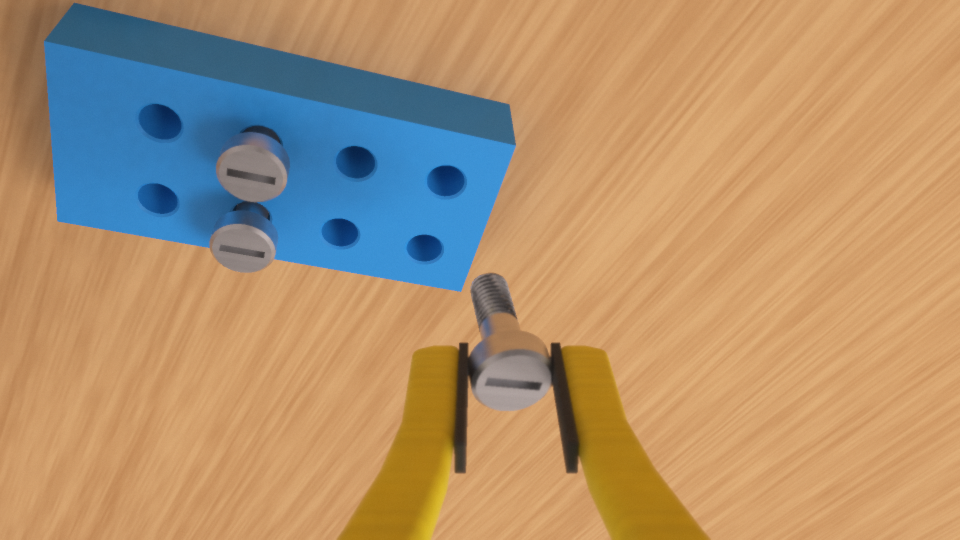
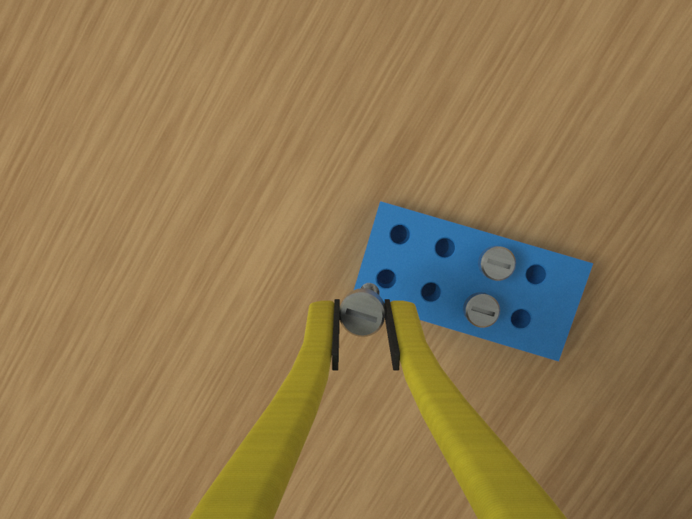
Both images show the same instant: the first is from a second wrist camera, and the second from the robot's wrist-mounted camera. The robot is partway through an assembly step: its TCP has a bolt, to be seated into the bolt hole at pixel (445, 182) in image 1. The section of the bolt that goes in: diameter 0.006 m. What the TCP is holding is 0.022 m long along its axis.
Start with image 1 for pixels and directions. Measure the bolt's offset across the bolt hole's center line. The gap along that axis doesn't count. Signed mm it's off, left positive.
-6.1 mm

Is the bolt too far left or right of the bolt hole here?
right

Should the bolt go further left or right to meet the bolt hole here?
left

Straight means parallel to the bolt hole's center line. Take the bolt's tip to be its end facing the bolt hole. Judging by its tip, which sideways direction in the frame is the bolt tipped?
Left

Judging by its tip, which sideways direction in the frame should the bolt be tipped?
Right

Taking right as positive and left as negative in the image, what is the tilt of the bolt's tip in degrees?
-6°

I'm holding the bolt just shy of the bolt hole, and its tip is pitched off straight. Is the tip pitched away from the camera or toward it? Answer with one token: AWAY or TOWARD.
AWAY

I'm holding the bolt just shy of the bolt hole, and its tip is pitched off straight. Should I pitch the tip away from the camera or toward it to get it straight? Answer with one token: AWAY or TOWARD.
TOWARD
